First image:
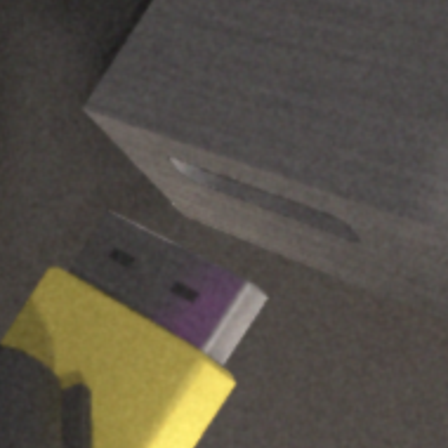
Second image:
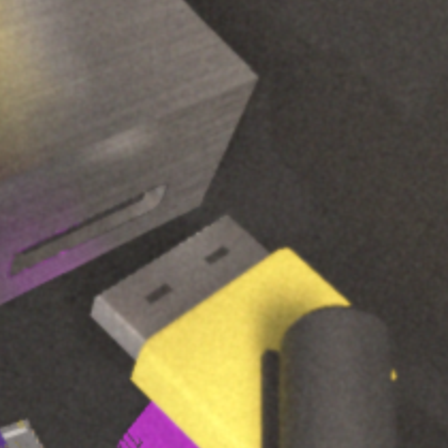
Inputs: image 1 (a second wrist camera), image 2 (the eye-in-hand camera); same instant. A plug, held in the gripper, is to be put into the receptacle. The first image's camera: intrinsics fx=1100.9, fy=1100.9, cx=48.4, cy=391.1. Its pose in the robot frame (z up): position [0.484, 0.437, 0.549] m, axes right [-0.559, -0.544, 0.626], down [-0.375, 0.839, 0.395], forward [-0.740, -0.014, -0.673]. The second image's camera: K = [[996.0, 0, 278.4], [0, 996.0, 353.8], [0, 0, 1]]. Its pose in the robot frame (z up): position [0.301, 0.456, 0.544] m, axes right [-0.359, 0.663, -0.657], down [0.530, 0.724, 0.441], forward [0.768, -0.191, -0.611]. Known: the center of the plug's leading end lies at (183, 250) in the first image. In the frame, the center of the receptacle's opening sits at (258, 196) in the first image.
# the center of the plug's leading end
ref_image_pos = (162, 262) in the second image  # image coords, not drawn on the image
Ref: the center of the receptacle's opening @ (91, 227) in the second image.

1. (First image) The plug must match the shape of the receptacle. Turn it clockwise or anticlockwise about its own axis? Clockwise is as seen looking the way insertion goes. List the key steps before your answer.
Across its leading end, its midline runs from (115, 215) to (261, 289)
Matched to the receptacle, that would run from (113, 214) to (263, 291)
So it's rolled about 2° anticlockwise
So: clockwise
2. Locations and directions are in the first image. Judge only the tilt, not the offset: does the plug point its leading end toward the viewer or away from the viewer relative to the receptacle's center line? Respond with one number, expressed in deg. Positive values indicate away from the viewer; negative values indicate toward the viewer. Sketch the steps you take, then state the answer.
If it were straight, the plug would be seen about 79° from end-on
It's seen about 84° from end-on
Its rear end leans 84 - 79 = 5° away from the viewer, so its leading end points toward the viewer
So: -5
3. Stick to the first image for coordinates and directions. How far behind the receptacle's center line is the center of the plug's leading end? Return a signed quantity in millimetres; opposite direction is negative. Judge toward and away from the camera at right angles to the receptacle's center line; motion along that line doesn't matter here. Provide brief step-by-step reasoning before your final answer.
The first image: leading end at (183, 250), receptacle at (258, 196)
The second image: leading end at (162, 262), receptacle at (91, 227)
Let g be the gap along the axis, d the offset away from the first image's camera, and s the offset to the right in the first image
s ≈ -3.6 mm
In the first image it looks 8.8 mm out along the axis: 0.97 g + 0.26 d = 8.8
In the second image it looks 3.7 mm across the axis (right is positive): 0.97 d - 0.26 s = 3.7
Solving: g = 8.3 mm, d = 2.8 mm
So: 2.8
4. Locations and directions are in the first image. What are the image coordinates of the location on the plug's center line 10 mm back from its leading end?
(132, 328)
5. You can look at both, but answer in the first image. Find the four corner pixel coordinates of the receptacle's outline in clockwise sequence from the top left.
(166, 155), (344, 219), (361, 242), (186, 178)
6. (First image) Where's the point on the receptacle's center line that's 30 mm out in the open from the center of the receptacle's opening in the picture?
(102, 438)
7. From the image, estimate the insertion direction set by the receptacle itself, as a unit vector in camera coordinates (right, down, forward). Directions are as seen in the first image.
[0.54, -0.84, 0.01]
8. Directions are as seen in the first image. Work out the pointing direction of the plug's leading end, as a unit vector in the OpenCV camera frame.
[0.54, -0.84, -0.06]
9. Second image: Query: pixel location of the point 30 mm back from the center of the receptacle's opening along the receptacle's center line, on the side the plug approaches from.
(252, 407)
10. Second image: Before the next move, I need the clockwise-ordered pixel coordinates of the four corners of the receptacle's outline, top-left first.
(13, 253), (168, 182), (158, 205), (7, 278)
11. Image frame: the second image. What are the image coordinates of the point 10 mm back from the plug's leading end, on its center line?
(218, 316)
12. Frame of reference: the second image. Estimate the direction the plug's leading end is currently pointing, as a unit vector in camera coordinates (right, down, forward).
[-0.71, -0.67, 0.20]
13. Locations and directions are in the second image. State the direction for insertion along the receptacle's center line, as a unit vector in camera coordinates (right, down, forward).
[-0.66, -0.72, 0.19]
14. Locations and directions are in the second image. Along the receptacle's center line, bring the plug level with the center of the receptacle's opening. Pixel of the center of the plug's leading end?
(119, 215)
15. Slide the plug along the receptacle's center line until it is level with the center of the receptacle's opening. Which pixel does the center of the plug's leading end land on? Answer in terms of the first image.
(225, 184)
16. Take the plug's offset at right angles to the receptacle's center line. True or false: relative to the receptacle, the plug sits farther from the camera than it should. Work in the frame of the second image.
True
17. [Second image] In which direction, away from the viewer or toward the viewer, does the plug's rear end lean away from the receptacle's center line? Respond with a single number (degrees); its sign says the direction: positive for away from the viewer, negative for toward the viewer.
-1
